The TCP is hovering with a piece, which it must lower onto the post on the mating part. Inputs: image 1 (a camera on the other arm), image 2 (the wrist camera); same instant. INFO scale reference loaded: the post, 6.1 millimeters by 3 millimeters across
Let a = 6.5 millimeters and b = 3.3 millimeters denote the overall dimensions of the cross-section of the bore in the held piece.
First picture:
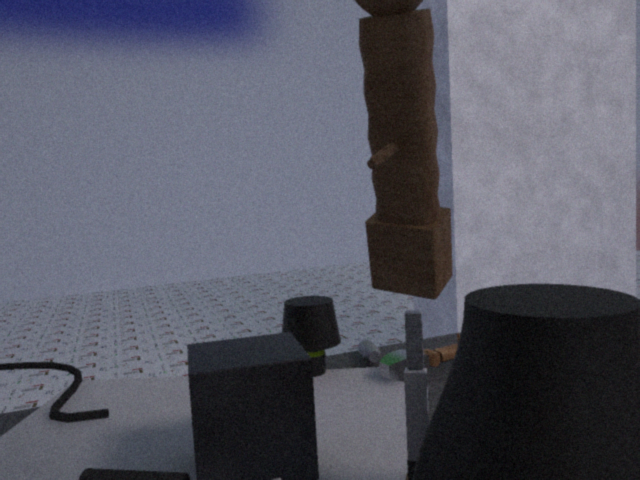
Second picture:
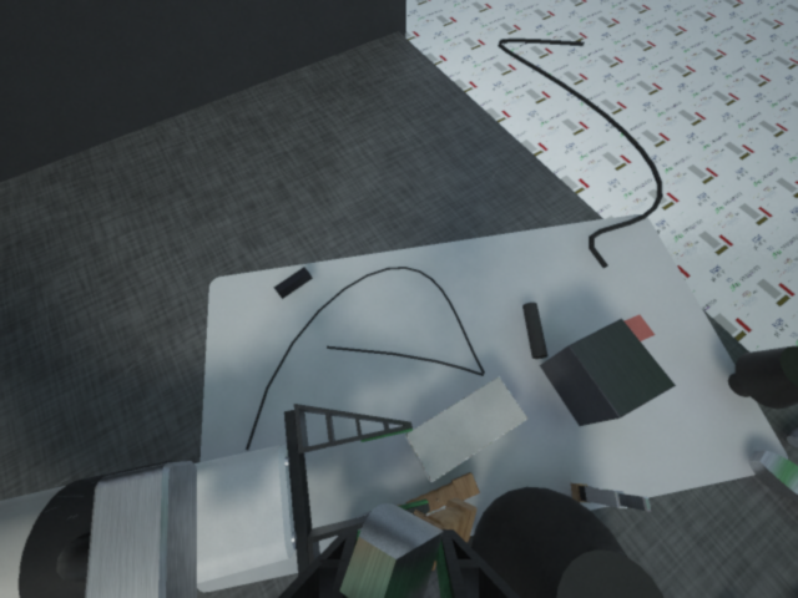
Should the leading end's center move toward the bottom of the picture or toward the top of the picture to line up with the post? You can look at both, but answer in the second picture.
Up
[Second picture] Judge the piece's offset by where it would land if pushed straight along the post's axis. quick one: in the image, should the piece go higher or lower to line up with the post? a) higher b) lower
a
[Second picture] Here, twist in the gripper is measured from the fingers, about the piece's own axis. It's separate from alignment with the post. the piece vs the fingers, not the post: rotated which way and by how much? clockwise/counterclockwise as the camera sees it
clockwise, 21.9°
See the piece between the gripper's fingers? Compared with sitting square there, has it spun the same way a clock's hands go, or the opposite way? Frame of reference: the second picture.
It has spun the same way as a clock's hands, by 21.9°.
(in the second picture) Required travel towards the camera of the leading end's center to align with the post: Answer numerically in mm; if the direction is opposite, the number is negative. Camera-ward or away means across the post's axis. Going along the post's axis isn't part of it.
-91
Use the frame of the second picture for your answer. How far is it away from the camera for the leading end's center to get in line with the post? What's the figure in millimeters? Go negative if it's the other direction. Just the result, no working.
+91
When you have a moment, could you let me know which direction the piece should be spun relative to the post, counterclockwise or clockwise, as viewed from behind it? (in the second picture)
Counterclockwise
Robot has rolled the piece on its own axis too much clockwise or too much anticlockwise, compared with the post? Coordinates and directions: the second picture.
clockwise
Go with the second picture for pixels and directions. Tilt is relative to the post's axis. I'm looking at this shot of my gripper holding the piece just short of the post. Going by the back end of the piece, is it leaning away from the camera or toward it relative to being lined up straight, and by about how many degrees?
Toward the camera, 19.9°
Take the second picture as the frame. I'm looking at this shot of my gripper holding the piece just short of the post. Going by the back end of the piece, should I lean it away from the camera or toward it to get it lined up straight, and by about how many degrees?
Away from the camera, 19.9°
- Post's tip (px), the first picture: (413, 310)
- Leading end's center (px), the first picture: (412, 282)
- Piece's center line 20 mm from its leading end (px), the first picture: (405, 182)
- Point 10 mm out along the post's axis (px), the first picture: (412, 283)
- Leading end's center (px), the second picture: (461, 518)
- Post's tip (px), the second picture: (647, 504)
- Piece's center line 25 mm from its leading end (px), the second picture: (447, 527)
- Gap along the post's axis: 28 mm
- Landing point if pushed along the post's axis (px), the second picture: (452, 510)
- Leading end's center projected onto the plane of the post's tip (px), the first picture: (418, 423)
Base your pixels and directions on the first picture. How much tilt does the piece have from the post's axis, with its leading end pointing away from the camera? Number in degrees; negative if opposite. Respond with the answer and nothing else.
+20.3
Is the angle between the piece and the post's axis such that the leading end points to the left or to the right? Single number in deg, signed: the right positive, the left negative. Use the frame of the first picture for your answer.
+1.3
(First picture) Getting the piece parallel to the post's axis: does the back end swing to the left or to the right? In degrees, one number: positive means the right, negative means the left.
+1.3
